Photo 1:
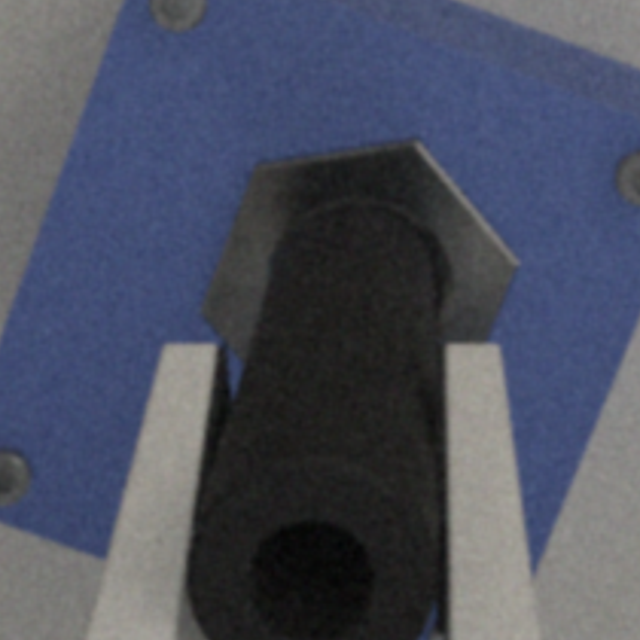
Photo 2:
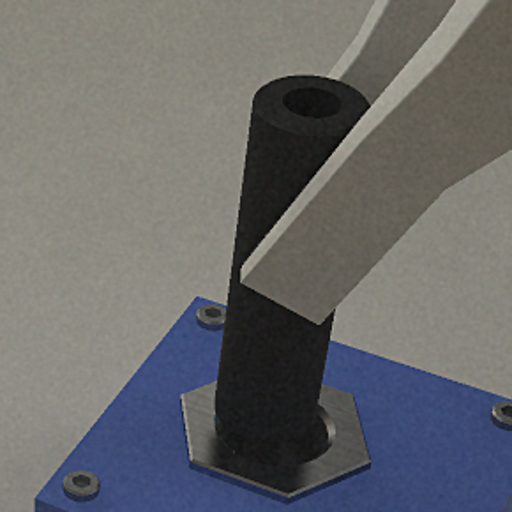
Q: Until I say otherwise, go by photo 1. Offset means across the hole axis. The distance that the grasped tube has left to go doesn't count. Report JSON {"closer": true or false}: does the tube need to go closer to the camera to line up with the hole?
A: {"closer": false}
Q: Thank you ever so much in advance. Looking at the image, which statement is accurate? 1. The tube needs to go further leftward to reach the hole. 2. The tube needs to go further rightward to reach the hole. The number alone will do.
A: 2
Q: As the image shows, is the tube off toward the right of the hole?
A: No
